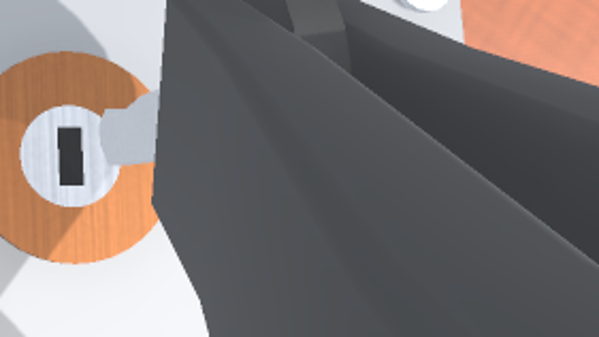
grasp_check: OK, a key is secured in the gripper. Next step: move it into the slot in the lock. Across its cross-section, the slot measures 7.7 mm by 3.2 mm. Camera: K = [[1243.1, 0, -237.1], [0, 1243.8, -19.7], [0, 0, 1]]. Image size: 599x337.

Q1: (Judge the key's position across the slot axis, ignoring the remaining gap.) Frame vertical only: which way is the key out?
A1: Toward the top
